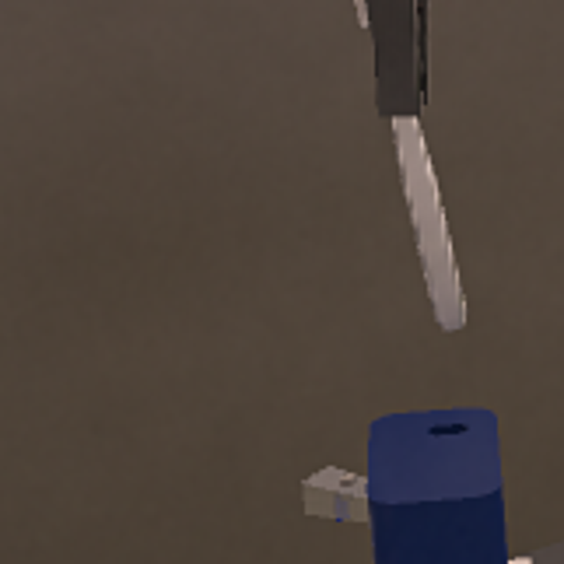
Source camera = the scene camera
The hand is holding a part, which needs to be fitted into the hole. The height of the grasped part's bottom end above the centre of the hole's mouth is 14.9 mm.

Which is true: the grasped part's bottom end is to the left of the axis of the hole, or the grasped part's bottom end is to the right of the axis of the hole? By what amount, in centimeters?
0.43 cm right
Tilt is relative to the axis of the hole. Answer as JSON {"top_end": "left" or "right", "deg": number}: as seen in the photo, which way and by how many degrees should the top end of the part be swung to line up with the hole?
{"top_end": "right", "deg": 8}
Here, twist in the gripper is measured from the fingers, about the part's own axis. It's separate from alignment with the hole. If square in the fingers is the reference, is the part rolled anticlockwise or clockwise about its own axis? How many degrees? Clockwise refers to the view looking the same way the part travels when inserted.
Can't tell exactly from this view: somewhere between 12° clockwise and 37° anticlockwise. I'd look again from closer, or from another side.
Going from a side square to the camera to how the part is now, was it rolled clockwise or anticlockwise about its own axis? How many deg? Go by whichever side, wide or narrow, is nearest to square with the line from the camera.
Hard to tell from this view: somewhere between 41° clockwise and 8° anticlockwise. A closer look or another angle would help.
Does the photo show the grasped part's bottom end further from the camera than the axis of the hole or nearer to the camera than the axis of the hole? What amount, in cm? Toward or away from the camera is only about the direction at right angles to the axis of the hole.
Can't tell exactly from this view: somewhere between 3.00 cm further and 4.10 cm further. I'd look again from closer, or from another side.
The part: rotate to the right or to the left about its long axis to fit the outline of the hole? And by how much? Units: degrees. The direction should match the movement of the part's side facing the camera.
Can't tell exactly from this view: somewhere between 12° left and 37° right. I'd look again from closer, or from another side.
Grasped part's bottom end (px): (454, 328)
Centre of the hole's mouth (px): (447, 429)
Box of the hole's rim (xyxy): [427, 424, 467, 435]
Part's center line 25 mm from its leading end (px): (434, 246)
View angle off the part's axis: 76°
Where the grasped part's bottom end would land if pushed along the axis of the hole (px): (458, 376)
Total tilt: 12°
